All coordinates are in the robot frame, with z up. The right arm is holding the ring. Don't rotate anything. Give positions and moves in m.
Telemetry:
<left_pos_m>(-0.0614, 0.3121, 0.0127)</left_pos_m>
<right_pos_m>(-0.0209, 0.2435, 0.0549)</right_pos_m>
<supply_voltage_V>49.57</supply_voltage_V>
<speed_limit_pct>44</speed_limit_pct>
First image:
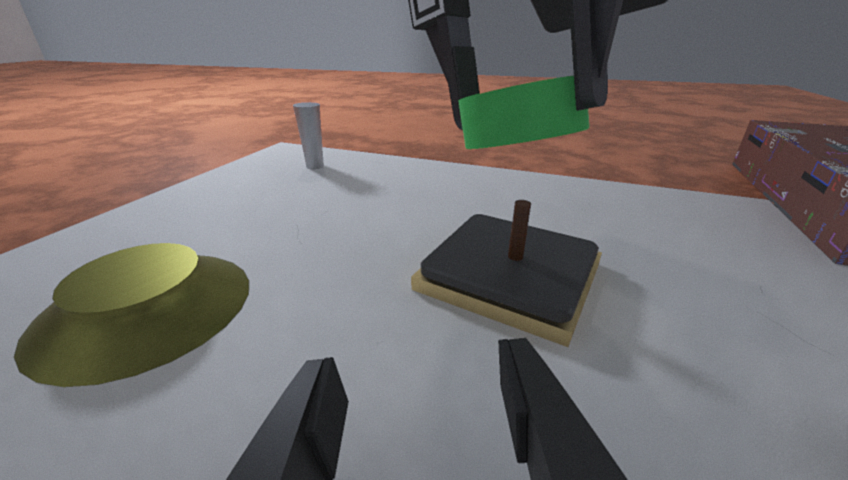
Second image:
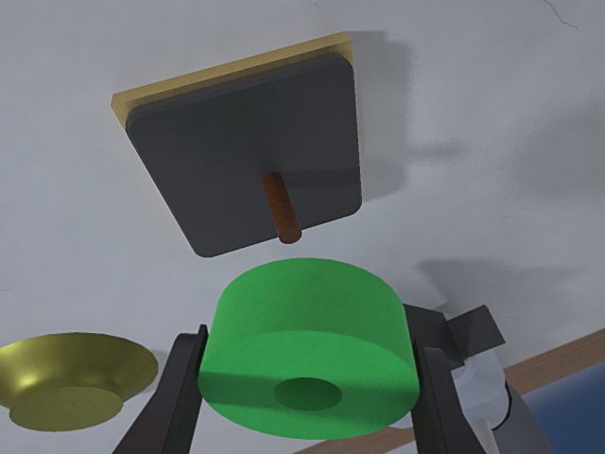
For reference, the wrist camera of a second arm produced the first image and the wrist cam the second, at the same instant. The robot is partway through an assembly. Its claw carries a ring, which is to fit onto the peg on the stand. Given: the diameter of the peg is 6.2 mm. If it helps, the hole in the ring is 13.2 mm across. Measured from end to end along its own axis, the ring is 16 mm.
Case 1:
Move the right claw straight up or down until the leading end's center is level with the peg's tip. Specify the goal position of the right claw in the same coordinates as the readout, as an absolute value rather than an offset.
(-0.0209, 0.2435, 0.0303)
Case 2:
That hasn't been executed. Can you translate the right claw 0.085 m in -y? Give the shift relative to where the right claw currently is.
(0.0000, -0.0850, 0.0000)
